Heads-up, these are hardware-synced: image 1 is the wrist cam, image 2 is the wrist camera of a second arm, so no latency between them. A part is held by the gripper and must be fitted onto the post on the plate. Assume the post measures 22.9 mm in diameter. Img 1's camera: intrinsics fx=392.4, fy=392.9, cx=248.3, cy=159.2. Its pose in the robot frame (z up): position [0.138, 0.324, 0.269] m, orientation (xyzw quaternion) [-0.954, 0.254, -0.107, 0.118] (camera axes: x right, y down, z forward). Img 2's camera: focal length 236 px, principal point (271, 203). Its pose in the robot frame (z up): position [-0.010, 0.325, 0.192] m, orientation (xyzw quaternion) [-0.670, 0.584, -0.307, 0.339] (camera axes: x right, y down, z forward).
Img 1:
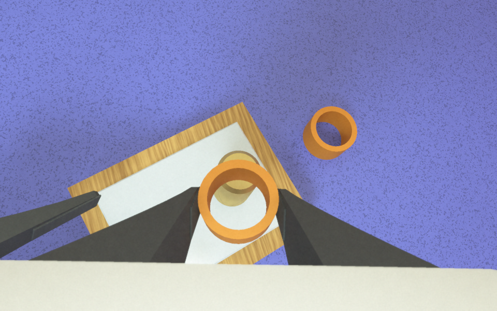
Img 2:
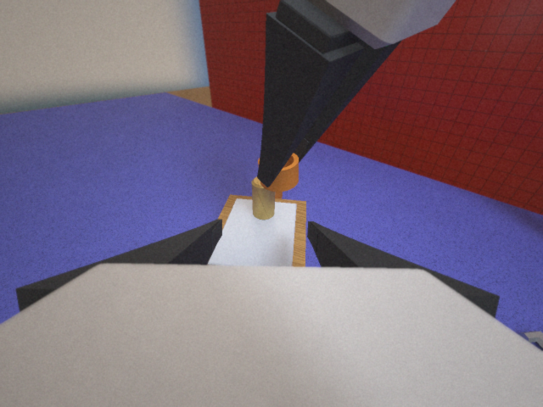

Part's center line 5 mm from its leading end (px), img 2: (279, 175)
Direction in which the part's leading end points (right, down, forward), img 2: [0.07, 0.76, 0.64]

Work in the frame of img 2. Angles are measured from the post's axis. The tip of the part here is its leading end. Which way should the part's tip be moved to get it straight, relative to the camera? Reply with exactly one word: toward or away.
toward

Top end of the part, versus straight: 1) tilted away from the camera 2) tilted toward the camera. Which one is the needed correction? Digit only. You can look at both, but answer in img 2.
1
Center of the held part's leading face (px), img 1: (238, 207)
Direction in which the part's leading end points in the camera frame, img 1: [-0.03, 0.30, 0.95]
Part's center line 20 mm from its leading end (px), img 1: (238, 198)
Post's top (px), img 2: (263, 180)

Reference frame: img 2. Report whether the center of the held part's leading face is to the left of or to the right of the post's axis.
Right

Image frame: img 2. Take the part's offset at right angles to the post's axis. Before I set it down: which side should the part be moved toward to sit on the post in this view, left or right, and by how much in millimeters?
Left, 15 millimeters
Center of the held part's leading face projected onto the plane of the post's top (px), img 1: (236, 209)
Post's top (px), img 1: (239, 171)
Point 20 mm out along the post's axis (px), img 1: (245, 159)
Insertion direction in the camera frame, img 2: [-0.02, 0.81, 0.58]
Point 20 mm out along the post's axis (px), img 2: (263, 160)
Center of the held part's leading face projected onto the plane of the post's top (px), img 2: (279, 187)
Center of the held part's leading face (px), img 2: (279, 180)

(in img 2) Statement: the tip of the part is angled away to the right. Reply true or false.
true

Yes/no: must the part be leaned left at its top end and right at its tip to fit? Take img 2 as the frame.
no

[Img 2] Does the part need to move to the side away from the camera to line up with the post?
Yes

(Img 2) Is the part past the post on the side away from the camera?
No
